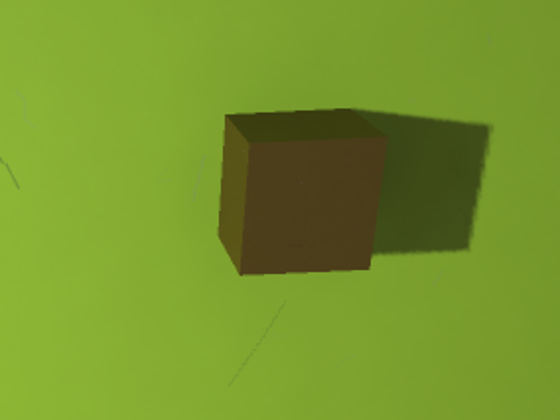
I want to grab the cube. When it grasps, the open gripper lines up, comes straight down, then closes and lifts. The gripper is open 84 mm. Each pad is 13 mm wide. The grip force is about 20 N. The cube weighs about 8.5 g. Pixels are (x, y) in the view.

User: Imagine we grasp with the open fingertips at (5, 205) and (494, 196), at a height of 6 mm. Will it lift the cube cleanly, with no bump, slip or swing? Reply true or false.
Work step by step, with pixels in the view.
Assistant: Way in: clear.
The fingers overlap it by 15 mm from their tips.
Width at the pads: 20 mm
Once gripped, the pads press on it head-on.
Weight: about 8.5 g
Center of mass: (295, 190), 3 mm horizontally from the middle of where it's gripped
The pads can hold that.
Answer: true
